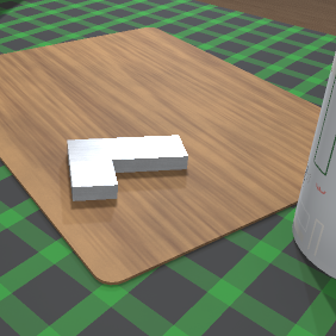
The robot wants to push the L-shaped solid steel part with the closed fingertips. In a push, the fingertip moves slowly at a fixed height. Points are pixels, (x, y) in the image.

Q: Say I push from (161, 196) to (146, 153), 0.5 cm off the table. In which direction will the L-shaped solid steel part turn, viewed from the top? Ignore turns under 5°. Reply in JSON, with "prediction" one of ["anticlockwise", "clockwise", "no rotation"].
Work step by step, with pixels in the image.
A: In the image, it goes mostly up.
The center of mass is at (118, 160).
The push's line passes right of the center of mass.
Pushing up, right of the center of mass, turns it counterclockwise.
Answer: {"prediction": "anticlockwise"}
